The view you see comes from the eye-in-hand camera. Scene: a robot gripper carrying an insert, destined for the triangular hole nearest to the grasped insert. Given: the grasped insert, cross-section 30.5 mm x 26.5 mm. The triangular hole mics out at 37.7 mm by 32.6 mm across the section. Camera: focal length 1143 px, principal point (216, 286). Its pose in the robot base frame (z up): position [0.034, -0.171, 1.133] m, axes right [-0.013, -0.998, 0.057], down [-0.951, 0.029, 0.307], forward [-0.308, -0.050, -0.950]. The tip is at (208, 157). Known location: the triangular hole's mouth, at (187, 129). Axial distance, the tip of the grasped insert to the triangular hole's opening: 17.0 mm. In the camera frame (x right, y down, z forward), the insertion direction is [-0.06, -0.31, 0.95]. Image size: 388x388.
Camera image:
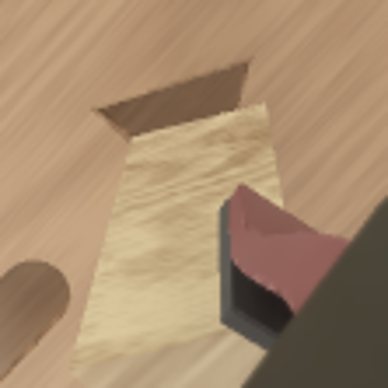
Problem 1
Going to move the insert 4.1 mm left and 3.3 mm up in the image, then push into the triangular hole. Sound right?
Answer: Not yet. Swing the insert's back end 3 degrees right and 4 degrees up in the image, pivoting on its tip. Turn it 2 degrees counterclockwise, as seen from its back end. Then make that move, and guide it straight in.

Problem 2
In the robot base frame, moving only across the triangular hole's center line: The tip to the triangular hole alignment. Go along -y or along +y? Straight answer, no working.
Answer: +y

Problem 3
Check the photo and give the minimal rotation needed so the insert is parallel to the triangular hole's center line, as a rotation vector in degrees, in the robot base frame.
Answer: [3, 4, 0]
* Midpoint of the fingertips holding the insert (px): (210, 304)
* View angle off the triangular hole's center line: 10 degrees
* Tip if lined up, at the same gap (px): (189, 143)
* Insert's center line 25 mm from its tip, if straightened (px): (214, 182)
